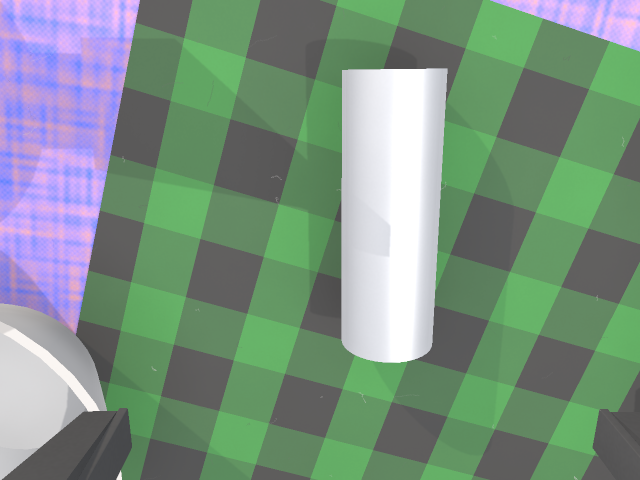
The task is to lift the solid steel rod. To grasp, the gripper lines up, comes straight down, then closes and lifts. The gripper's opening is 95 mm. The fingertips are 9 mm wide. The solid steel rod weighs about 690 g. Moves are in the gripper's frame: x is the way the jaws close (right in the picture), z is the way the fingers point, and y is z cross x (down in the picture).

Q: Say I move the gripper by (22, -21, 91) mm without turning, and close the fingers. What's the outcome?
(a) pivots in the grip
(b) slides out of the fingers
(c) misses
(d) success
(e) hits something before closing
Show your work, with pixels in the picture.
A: Open fingertips: (271, 215) and (540, 216)
Their height above the table: 17 mm
Way in: clear.
The fingers overlap it by 17 mm from their tips.
Width at the pads: 33 mm
Once gripped, the pads press on it head-on.
Weight: about 690 g
Center of mass: (389, 214), 1 mm horizontally from the middle of where it's gripped
The pads can hold that.
Answer: d
